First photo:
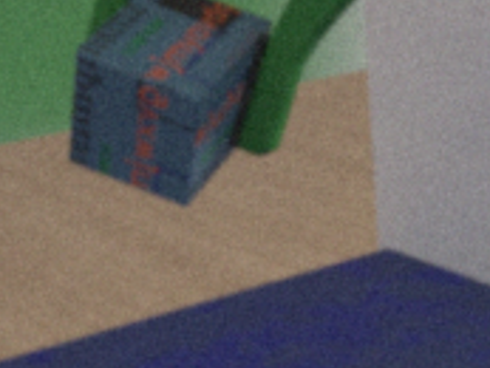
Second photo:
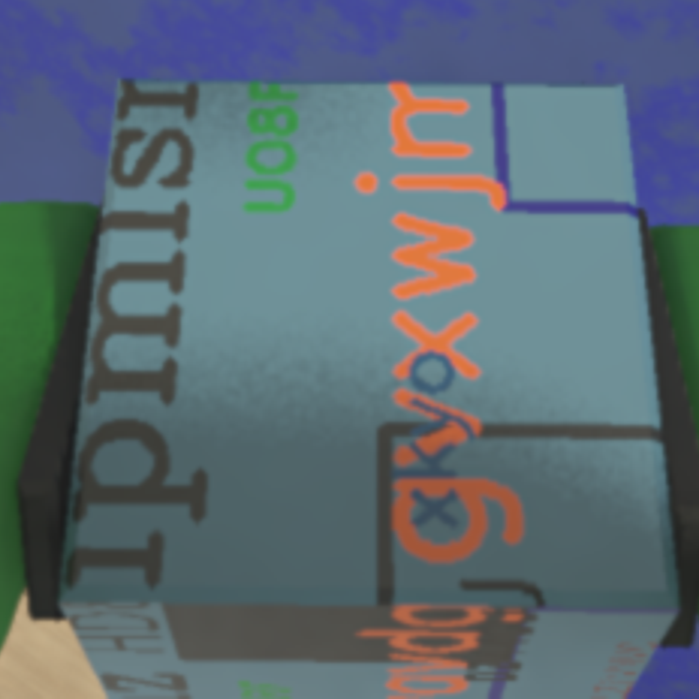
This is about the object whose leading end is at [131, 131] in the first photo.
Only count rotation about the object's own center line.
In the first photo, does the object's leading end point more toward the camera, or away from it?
toward
